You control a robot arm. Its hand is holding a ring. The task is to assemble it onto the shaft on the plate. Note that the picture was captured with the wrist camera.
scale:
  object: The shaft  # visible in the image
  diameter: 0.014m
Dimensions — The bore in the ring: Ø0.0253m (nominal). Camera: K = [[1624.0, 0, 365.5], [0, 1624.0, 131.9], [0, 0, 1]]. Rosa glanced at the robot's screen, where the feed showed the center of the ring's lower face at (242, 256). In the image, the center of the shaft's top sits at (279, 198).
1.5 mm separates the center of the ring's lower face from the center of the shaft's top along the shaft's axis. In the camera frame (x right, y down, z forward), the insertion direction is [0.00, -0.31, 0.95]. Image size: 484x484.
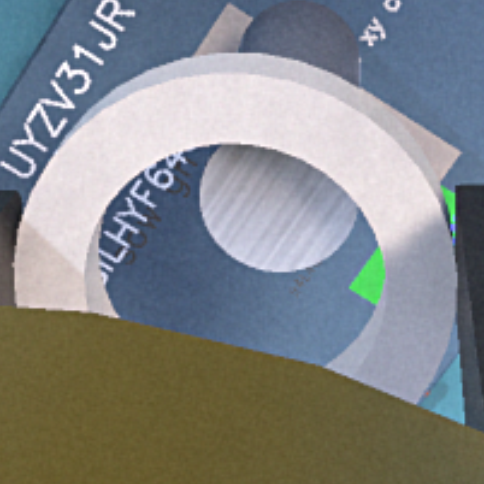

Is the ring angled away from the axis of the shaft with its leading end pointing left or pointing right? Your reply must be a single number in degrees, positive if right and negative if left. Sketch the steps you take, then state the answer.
Leading end at (242, 256)
10 mm back along its center line: (231, 301)
If it were straight, that would be at (234, 303)
The difference has a component of 2.5 px left
At about 12.24 px/mm, that's 2.5 / 12.24 = 0.2 mm
Its tail end leans asin(0.2 / 10) = 1° that way, so its leading end points right
So: +1
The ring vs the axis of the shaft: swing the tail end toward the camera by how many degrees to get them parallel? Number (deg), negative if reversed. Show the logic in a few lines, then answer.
If it were straight, the ring would be seen about 23° from end-on
It's seen about 22° from end-on
Its tail end leans 23 - 22 = 1° toward the camera, so its leading end points away from the camera
So: -1
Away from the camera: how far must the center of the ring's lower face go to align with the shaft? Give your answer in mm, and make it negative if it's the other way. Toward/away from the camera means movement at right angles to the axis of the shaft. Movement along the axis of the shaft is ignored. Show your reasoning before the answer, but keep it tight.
Leading end at (242, 256), shaft at (279, 198)
Gap along the axis ≈ 1.5 mm
Pushed straight on, it lands at (243, 250)
Its miss has a component of 57.0 px away from the camera
Scale that way ≈ 10.59 px/mm
Offset = 57.0 / 10.59 = 5.4 mm
So: -5.4
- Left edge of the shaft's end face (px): (200, 185)
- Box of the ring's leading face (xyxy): [32, 51, 454, 446]
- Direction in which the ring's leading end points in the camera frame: [0.02, -0.30, 0.96]
